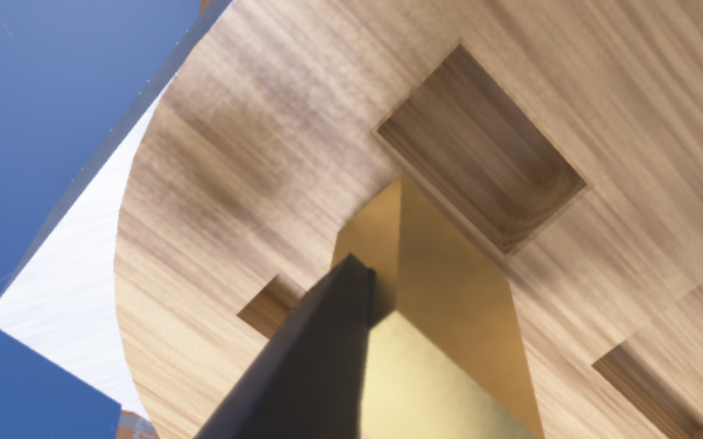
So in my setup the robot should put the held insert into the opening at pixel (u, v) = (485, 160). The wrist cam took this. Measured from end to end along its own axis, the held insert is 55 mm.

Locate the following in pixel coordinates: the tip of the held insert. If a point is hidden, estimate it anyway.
[425, 258]

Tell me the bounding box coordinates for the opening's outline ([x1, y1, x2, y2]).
[375, 43, 588, 257]

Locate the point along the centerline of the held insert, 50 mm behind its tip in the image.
[429, 398]

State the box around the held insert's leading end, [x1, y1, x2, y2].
[337, 173, 509, 331]

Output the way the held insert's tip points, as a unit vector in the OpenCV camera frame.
[-0.04, -0.56, 0.83]

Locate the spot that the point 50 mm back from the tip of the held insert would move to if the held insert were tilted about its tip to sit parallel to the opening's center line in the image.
[429, 397]

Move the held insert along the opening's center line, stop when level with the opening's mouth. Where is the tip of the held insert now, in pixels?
[425, 254]

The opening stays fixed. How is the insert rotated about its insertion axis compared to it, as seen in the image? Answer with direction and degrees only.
clockwise 2 degrees

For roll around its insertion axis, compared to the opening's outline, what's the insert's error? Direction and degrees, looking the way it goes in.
Clockwise 2°

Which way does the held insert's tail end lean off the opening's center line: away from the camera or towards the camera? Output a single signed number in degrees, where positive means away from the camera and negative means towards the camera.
0

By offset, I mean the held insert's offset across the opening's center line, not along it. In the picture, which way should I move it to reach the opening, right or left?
right

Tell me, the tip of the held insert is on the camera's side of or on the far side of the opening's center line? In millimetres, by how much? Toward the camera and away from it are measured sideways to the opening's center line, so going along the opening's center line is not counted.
Far side, 19.5 mm

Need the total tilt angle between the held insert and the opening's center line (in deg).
0°
